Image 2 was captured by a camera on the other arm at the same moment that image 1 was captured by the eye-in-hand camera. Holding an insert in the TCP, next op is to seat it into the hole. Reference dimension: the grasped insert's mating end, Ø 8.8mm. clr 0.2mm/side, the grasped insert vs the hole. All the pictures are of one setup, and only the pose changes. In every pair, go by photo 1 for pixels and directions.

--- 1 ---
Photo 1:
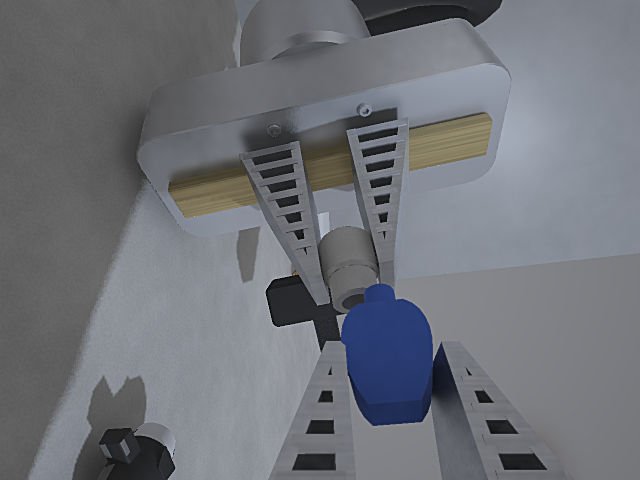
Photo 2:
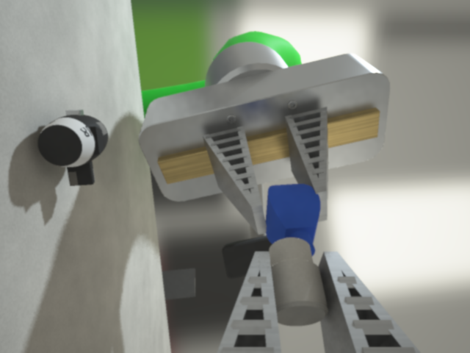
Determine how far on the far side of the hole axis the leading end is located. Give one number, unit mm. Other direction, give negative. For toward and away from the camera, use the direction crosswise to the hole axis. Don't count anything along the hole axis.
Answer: -6
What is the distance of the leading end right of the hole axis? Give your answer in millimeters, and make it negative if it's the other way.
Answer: 7
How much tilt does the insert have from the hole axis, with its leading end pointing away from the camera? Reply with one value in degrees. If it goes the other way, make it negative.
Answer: 7
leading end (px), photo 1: [378, 292]
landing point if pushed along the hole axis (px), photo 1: [377, 287]

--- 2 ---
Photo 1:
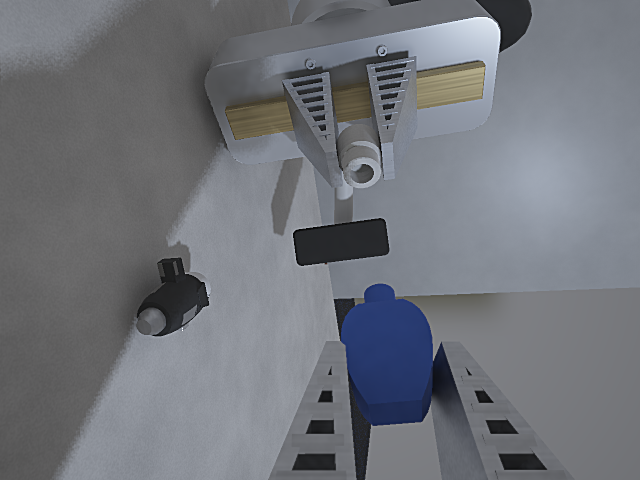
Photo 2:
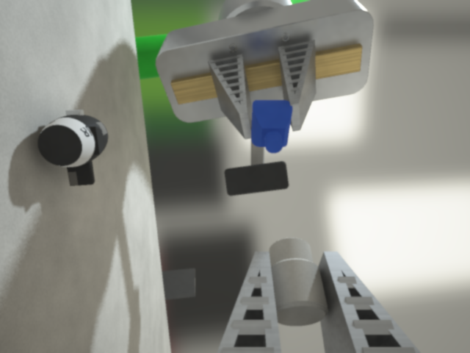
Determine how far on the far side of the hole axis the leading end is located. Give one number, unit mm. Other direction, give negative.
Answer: 0
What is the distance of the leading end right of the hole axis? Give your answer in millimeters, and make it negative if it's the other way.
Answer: 0
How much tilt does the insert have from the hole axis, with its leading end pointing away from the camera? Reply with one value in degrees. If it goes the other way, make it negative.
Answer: 0
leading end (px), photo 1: [378, 292]
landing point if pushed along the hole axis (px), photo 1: [362, 173]

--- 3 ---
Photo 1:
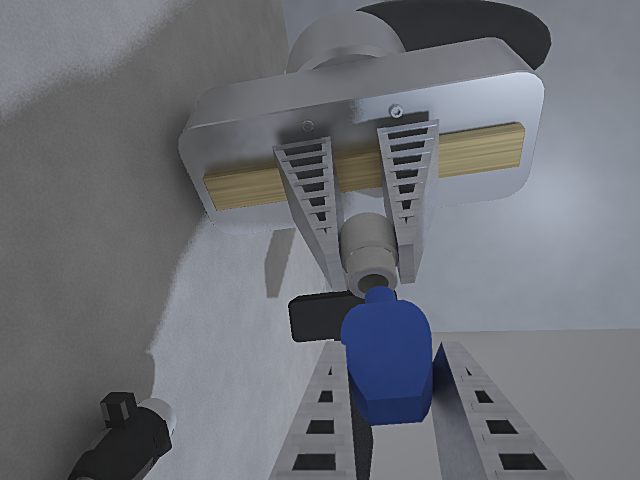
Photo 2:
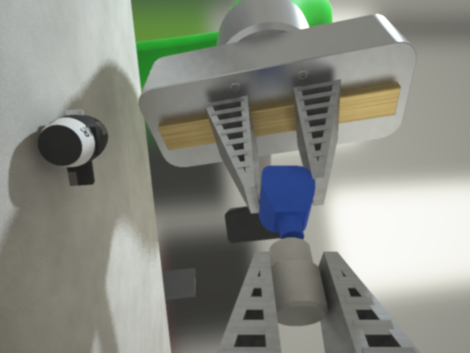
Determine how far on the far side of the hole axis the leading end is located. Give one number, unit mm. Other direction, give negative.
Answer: 1
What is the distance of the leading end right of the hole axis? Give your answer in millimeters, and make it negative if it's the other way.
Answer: 1
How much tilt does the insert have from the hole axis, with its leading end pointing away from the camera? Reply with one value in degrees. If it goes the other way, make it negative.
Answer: 2
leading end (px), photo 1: [379, 295]
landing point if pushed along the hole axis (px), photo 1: [378, 286]

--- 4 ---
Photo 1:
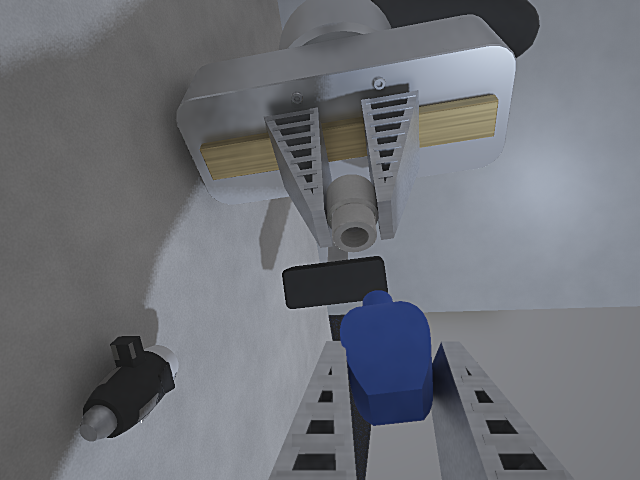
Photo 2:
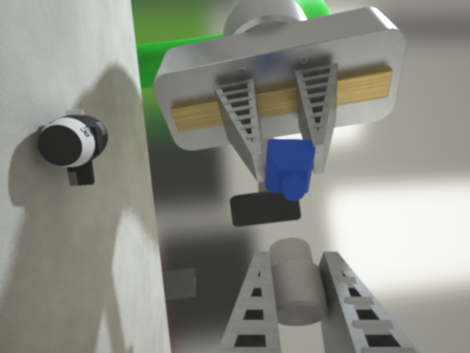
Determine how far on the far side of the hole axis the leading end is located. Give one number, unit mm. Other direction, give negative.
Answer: 4
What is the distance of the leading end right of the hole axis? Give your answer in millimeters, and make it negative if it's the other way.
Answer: 5
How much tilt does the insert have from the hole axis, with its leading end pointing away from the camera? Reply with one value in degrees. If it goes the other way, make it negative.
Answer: 9
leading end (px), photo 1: [377, 301]
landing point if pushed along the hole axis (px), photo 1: [369, 245]

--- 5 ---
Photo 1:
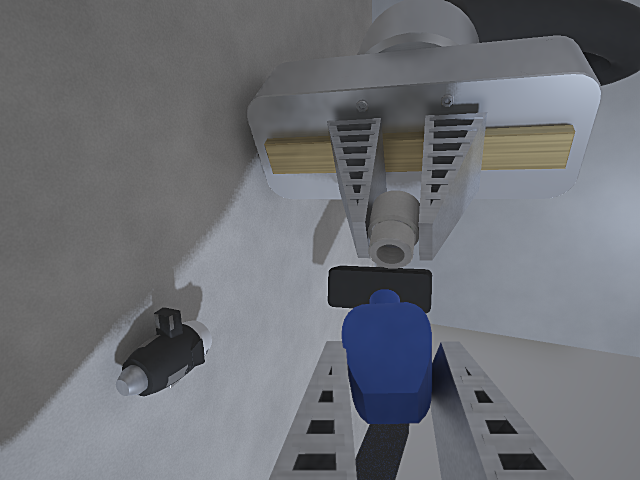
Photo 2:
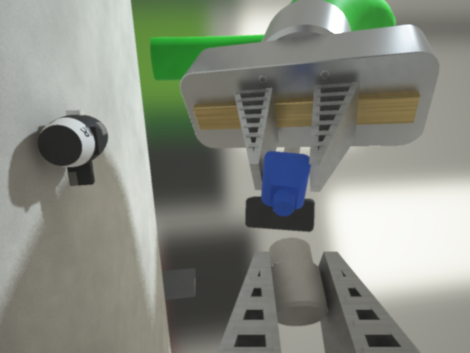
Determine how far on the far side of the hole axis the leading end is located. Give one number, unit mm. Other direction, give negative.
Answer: -2
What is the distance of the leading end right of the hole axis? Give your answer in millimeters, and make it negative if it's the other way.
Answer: 0
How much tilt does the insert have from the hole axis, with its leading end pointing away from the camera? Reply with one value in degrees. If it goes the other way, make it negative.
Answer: 9
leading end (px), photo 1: [384, 299]
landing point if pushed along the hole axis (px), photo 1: [391, 250]
